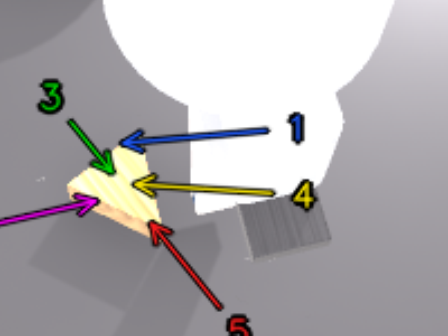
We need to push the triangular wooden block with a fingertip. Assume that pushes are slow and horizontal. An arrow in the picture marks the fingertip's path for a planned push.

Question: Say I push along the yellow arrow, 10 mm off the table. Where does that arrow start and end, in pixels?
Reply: From [272, 193] to [135, 184]

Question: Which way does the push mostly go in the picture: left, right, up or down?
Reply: left

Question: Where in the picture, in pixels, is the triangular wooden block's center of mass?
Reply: [123, 188]

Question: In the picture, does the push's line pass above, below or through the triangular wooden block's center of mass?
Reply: Through it

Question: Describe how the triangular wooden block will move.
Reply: It slides along with almost no turn.
